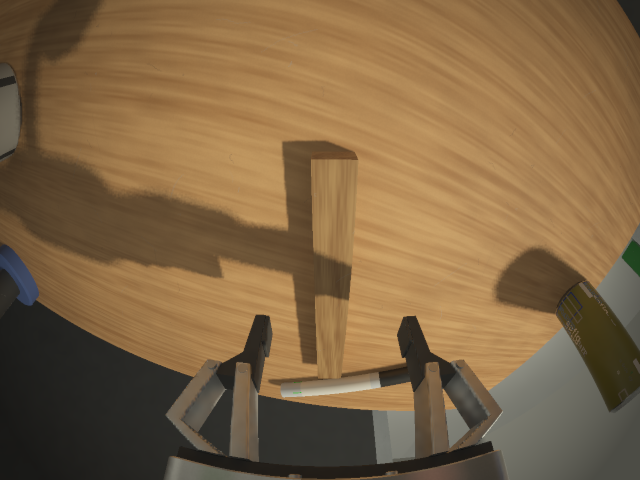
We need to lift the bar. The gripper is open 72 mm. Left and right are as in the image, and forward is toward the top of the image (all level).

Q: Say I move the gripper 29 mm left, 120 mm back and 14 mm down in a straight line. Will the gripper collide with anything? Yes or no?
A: No
